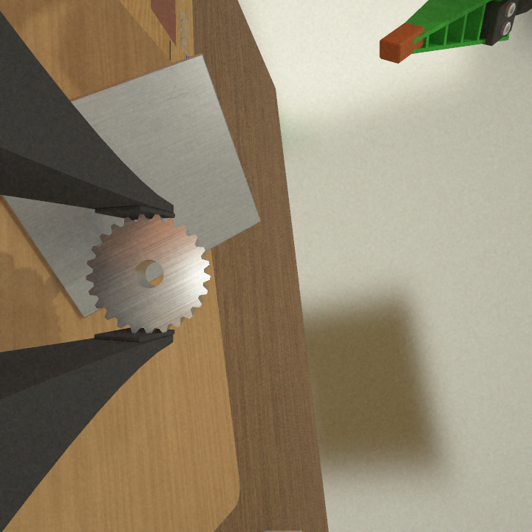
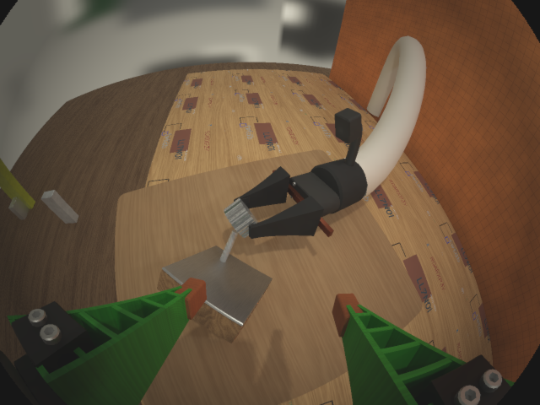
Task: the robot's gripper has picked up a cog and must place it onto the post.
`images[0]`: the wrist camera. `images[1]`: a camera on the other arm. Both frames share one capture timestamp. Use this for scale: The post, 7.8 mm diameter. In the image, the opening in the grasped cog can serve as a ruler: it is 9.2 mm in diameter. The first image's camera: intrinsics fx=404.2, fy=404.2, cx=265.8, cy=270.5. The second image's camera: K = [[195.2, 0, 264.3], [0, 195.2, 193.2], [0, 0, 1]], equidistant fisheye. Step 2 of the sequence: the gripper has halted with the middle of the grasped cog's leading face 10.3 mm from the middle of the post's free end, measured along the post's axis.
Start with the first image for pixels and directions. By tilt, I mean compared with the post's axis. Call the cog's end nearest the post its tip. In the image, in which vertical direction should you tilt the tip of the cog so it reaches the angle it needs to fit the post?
Up
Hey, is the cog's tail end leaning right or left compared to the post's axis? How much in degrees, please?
left, 21 deg
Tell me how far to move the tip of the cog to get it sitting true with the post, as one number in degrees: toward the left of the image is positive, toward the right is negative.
21°
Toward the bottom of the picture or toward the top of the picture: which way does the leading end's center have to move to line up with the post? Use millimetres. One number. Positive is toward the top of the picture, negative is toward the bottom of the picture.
-0.4
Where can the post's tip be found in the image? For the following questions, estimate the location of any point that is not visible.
(130, 270)
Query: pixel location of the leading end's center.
(158, 274)
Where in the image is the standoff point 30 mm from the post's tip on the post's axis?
(152, 296)
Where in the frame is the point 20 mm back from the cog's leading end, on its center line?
(149, 274)
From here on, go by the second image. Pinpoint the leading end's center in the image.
(234, 223)
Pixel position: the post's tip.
(235, 231)
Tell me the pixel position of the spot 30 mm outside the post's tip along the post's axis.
(246, 208)
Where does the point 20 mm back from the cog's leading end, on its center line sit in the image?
(249, 212)
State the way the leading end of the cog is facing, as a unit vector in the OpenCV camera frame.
[-0.80, 0.59, -0.04]
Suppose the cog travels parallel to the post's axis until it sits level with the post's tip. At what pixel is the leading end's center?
(230, 231)
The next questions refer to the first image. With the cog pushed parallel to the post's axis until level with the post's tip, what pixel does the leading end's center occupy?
(150, 266)
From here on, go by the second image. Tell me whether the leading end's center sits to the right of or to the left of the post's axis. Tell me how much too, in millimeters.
left, 4.5 mm
